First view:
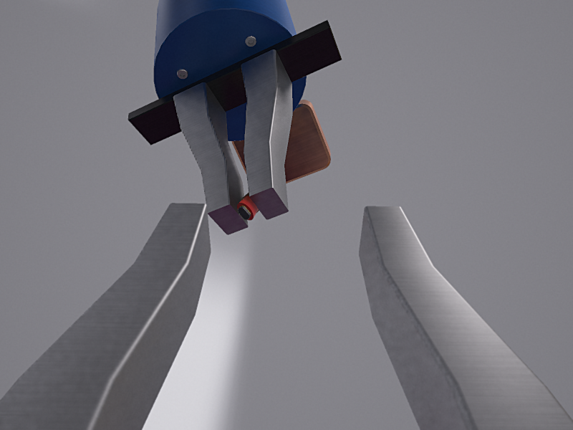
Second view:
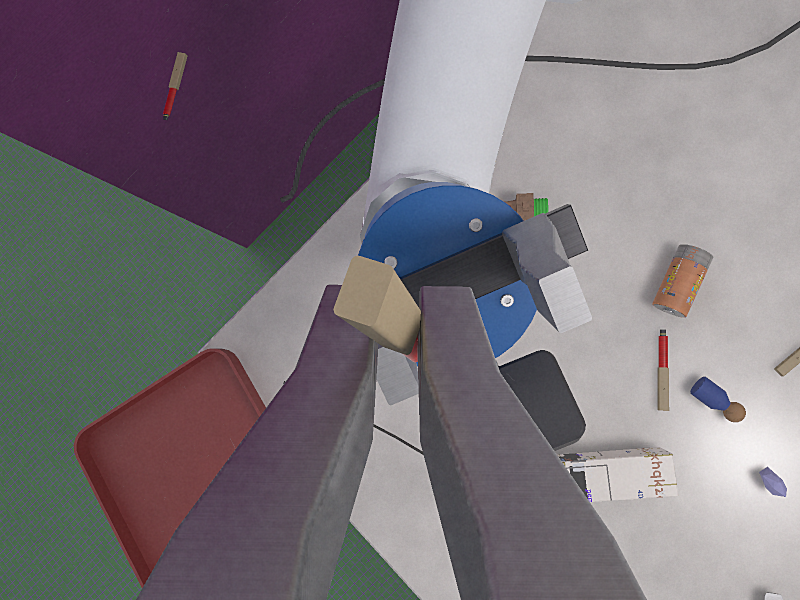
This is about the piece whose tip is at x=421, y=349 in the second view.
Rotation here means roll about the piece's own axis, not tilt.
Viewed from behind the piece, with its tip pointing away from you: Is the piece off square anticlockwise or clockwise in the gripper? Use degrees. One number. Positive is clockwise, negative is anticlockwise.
18
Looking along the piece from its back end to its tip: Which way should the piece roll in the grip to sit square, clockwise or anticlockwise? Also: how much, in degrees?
anticlockwise, 18 degrees
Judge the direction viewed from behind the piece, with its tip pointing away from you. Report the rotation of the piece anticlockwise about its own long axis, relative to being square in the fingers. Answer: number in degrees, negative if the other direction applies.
-18
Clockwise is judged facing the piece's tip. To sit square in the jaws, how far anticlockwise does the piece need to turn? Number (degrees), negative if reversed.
-18
